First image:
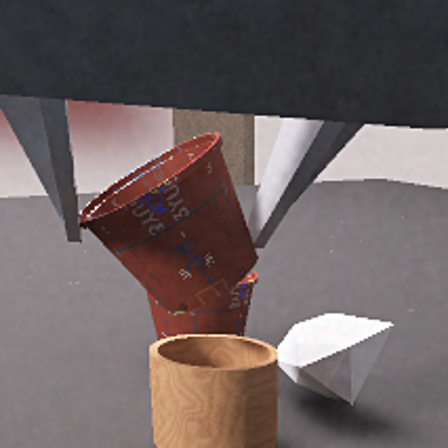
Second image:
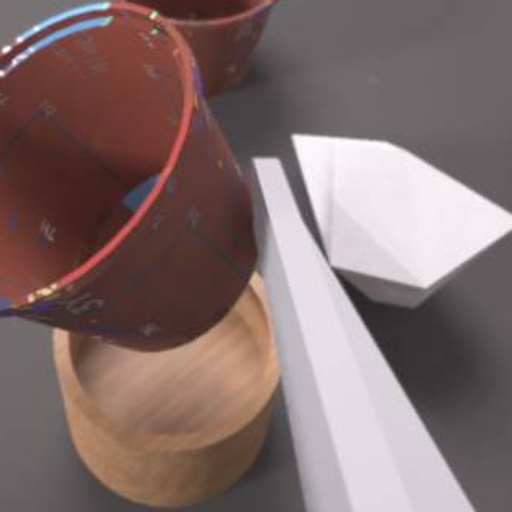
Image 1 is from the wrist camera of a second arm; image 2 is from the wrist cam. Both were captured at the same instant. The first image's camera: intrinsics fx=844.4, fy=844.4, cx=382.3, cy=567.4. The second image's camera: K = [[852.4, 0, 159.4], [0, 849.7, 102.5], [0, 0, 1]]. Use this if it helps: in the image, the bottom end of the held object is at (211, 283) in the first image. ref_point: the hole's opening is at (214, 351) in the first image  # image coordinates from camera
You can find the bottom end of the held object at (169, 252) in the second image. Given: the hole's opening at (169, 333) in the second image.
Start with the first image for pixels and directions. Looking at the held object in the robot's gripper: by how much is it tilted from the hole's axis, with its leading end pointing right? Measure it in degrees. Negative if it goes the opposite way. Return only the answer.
31
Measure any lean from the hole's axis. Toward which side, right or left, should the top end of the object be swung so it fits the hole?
right
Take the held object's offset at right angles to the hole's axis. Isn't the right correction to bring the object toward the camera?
Yes
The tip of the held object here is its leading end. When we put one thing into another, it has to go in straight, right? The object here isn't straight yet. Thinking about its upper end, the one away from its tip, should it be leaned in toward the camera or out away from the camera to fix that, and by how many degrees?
Out away from the camera, 6 degrees.
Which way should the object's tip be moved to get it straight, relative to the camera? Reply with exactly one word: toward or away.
toward
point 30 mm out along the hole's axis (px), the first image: (213, 253)
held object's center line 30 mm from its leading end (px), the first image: (156, 192)
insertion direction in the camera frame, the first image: [-0.08, 0.87, 0.49]
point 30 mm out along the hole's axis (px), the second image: (170, 243)
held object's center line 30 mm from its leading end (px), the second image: (60, 160)
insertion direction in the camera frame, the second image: [0.00, 0.66, 0.75]
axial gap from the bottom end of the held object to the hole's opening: 20 mm
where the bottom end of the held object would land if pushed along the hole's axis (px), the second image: (168, 311)
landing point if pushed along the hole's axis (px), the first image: (212, 347)
